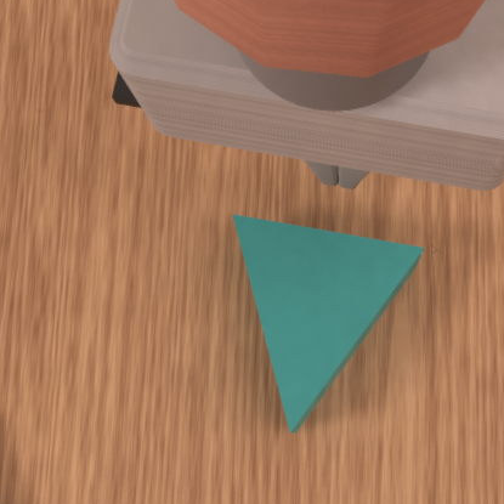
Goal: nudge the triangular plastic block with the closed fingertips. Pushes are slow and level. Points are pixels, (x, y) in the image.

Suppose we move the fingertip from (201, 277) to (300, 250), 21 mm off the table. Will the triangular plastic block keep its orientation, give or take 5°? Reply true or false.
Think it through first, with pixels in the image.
In the image, it goes mostly right.
The center of mass is at (317, 303).
The push's line passes above the center of mass.
Pushing right, above the center of mass, turns it clockwise.
Answer: false
